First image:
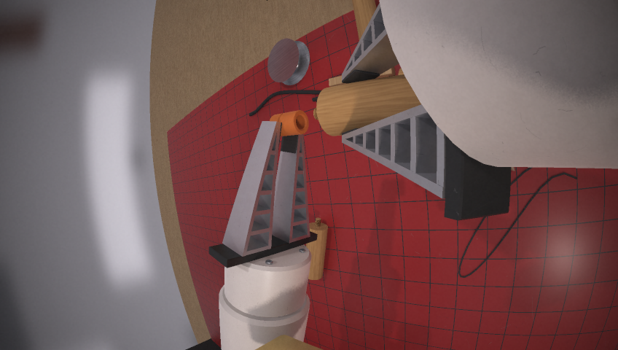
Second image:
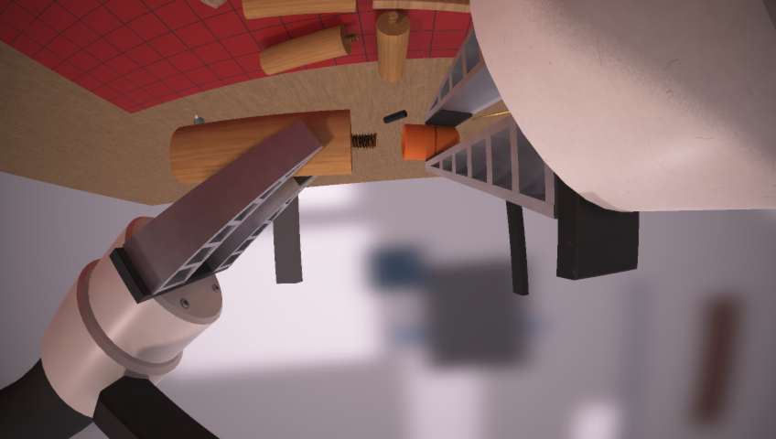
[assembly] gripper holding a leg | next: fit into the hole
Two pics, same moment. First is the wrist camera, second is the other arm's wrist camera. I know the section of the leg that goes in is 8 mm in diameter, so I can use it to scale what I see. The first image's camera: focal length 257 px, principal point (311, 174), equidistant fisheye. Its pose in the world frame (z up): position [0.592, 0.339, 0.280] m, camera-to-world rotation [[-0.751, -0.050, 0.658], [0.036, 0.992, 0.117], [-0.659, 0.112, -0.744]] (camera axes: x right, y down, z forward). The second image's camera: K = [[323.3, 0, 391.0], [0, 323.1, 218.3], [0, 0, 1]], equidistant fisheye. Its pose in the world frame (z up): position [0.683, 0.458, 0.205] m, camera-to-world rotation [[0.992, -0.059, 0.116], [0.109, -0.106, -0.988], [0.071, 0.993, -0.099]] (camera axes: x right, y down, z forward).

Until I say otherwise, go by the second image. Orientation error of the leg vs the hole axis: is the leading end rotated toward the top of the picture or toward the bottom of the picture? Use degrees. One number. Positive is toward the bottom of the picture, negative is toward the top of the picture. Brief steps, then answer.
Leading end at (376, 140)
50 mm back along its center line: (268, 146)
If it were straight, that would be at (268, 142)
The difference has a component of 4.1 px toward the bottom of the picture
At about 2.16 px/mm, that's 4.1 / 2.16 = 1.9 mm
Its rear end leans asin(1.9 / 50) = 2° that way, so its leading end points toward the top of the picture
=> -2
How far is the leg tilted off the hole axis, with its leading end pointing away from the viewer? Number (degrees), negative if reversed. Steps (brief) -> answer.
If it were straight, the leg would be seen about 88° from end-on
It's seen about 87° from end-on
Its rear end leans 88 - 87 = 1° toward the viewer, so its leading end points away from the viewer
=> 1
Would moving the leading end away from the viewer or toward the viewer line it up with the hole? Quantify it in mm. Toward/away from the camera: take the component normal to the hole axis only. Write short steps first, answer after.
The second image: leading end at (376, 140), hole at (403, 141)
The first image: leading end at (316, 113), hole at (301, 122)
Let g be the gap along the axis, d the offset away from the second image's camera, and s the offset downward in the second image
s ≈ -0.1 mm
In the second image it looks 12.0 mm out along the axis: 0.99 g + 0.12 d = 12.0
In the first image it looks -3.9 mm across the axis (down is positive): -0.89 d - 0.46 s = -3.9
Solving: g = 11.6 mm, d = 4.4 mm
=> 4.4 mm toward
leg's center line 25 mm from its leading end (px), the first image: (351, 109)
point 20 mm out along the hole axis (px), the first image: (327, 118)
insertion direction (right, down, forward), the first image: [-0.79, -0.02, 0.61]
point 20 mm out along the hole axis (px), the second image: (357, 140)
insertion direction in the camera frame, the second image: [1.00, 0.00, 0.09]
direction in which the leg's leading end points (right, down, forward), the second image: [0.99, -0.04, 0.09]
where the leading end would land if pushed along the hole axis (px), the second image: (402, 141)
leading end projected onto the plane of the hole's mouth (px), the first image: (302, 116)
